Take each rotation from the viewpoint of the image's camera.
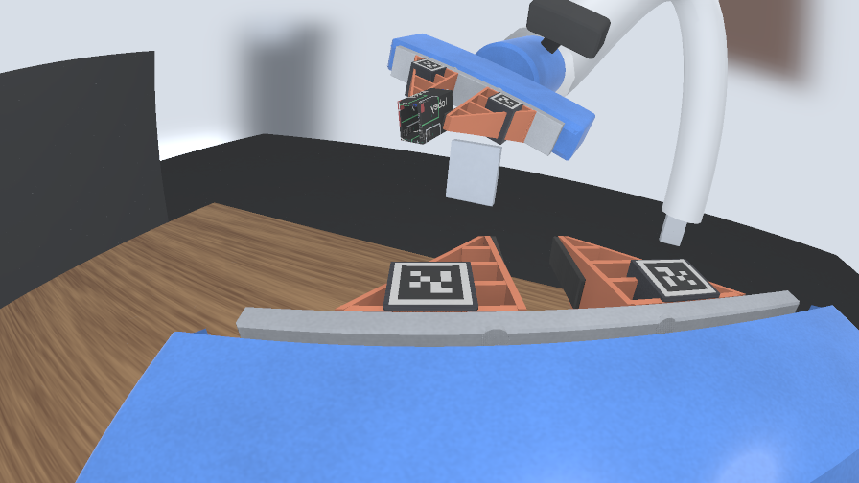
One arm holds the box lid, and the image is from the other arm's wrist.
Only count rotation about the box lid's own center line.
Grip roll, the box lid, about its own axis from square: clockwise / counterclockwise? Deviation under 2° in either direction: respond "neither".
Counterclockwise

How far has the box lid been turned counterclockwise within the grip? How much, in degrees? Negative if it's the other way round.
18
